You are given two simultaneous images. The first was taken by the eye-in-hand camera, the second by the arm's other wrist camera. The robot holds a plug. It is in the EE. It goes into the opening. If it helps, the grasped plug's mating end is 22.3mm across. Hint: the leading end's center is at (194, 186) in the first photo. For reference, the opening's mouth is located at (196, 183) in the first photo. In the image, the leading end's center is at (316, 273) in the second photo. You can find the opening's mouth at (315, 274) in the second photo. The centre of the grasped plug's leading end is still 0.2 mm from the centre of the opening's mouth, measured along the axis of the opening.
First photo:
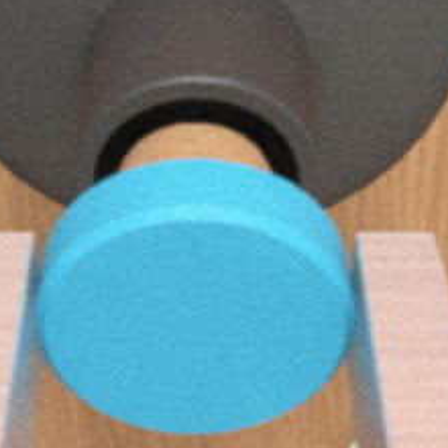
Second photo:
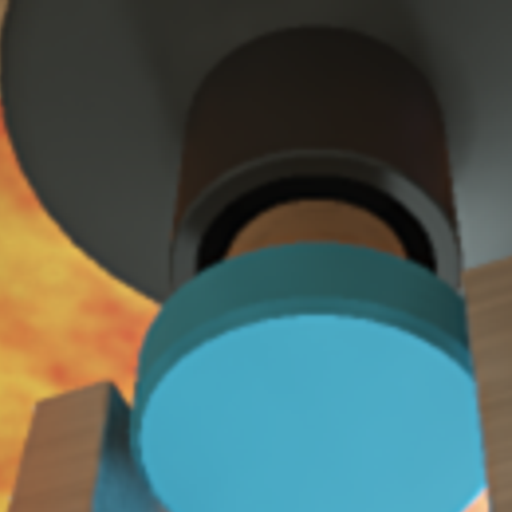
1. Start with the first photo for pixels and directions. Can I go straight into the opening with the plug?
Yes. It's lined up and straight, so push it straight in.
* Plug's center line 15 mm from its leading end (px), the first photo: (194, 277)
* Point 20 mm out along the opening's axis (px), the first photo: (195, 309)
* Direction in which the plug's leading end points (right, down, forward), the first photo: [0.00, -0.65, 0.76]
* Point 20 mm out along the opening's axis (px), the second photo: (316, 421)
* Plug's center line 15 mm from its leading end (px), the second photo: (316, 381)
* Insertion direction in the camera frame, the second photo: [0.00, -0.64, 0.77]
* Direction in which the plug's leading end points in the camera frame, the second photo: [0.00, -0.65, 0.76]
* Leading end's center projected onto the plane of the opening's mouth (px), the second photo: (316, 272)
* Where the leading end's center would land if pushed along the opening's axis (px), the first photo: (195, 185)
